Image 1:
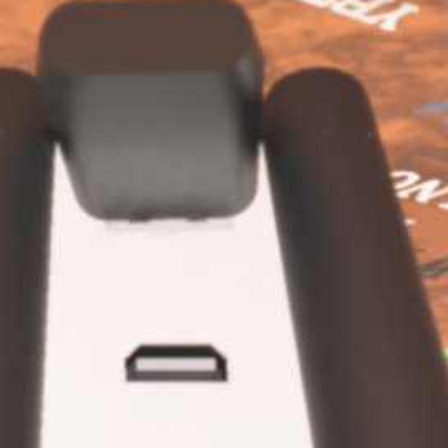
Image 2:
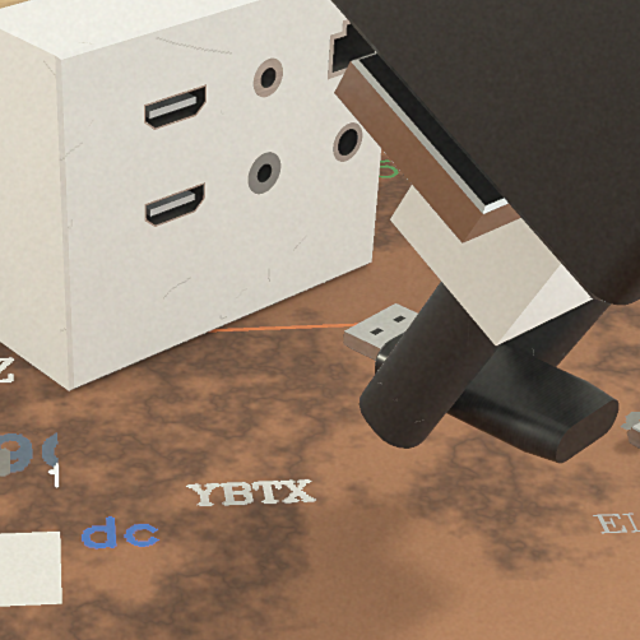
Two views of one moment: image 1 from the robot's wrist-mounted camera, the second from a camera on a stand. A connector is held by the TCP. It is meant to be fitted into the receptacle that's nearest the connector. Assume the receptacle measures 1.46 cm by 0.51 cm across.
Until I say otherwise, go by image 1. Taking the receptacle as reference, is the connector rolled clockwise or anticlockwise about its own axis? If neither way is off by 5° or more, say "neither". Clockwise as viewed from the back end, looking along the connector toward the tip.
neither
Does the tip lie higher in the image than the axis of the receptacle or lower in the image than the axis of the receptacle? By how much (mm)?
5.5 mm higher
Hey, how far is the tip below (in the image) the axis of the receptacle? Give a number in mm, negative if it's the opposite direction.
-5.5
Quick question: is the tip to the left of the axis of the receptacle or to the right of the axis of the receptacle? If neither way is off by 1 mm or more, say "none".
Left
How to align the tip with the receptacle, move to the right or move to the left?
Right
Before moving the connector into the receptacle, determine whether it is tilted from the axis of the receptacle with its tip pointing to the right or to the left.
Right
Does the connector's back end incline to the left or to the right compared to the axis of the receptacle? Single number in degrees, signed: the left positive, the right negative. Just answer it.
5
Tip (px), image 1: (169, 211)
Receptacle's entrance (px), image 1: (176, 363)
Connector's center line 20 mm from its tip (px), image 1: (160, 147)
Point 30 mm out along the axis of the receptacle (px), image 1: (188, 311)
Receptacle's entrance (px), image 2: (175, 206)
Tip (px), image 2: (368, 327)
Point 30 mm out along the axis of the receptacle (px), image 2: (277, 262)
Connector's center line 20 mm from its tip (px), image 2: (458, 370)
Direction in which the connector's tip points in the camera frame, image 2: [-0.66, -0.41, 0.63]
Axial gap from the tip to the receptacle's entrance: 50.9 mm
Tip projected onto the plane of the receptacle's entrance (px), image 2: (186, 226)
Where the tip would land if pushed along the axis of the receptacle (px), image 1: (153, 322)
